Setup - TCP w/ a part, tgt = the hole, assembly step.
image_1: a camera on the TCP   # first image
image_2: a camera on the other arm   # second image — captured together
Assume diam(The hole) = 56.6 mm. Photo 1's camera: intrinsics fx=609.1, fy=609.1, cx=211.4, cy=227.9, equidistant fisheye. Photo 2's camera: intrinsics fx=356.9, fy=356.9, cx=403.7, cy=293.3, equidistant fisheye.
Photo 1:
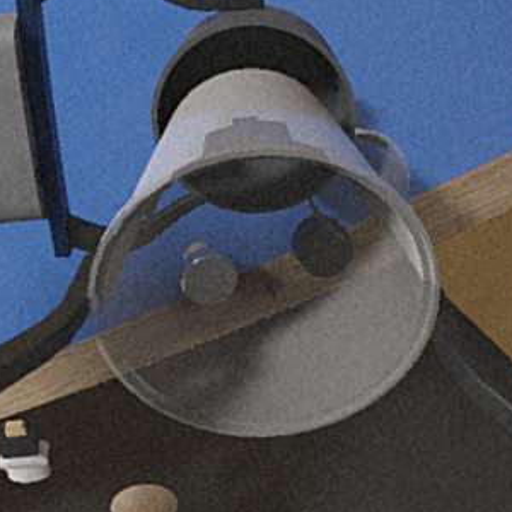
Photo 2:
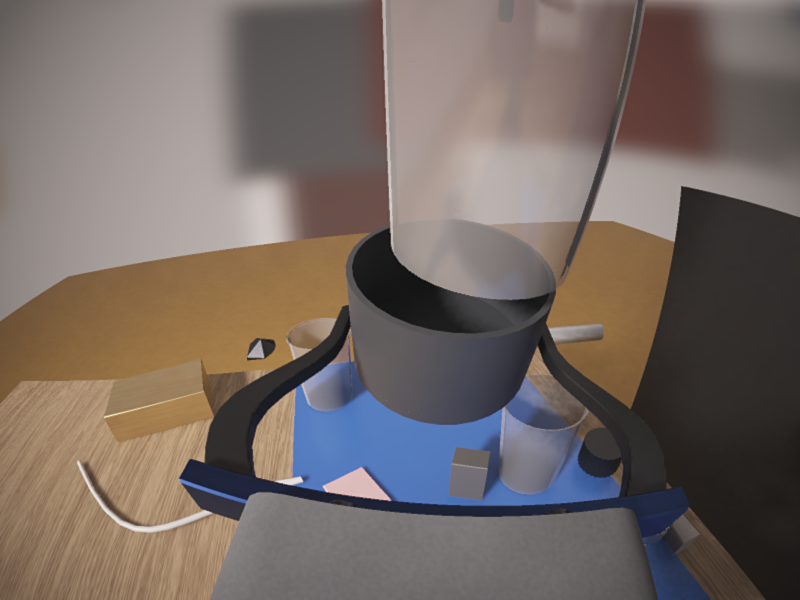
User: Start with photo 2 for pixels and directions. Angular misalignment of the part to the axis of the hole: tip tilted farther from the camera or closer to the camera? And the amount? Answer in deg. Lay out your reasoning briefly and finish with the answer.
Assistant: If it were straight, the part would be seen about 61° from end-on
It's seen about 64° from end-on
Its rear end leans 64 - 61 = 3° farther from the camera, so its tip points closer to the camera
Answer: 3° closer

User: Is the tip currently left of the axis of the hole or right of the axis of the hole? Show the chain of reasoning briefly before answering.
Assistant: Tip at (481, 246), hole at (452, 263)
Gap along the axis ≈ 6.7 mm
Pushed straight in, it lands at (478, 267)
Its miss has a component of 25.6 px right
Scale that way ≈ 3.53 px/mm
Offset = 25.6 / 3.53 = 7.3 mm
Answer: Right

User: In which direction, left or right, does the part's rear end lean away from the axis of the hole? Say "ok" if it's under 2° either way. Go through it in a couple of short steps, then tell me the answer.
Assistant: Tip at (481, 246)
50 mm back along its center line: (507, 56)
If it were straight, that would be at (505, 55)
The difference has a component of 2.7 px right
At about 4.44 px/mm, that's 2.7 / 4.44 = 0.6 mm
Its rear end leans asin(0.6 / 50) = 1° that way, so its tip points left
Answer: ok
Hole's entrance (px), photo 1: (253, 121)
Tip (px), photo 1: (250, 152)
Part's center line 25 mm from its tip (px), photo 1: (254, 190)
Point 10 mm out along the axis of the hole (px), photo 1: (253, 132)
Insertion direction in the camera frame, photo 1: [0.07, -0.47, 0.88]
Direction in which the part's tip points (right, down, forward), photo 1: [0.02, -0.48, 0.87]
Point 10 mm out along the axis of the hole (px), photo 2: (456, 232)
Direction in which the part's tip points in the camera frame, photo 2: [-0.05, 0.82, 0.57]
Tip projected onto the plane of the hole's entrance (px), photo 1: (251, 144)

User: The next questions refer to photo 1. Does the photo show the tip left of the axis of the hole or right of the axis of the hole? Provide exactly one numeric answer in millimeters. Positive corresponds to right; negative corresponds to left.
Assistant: -0.5
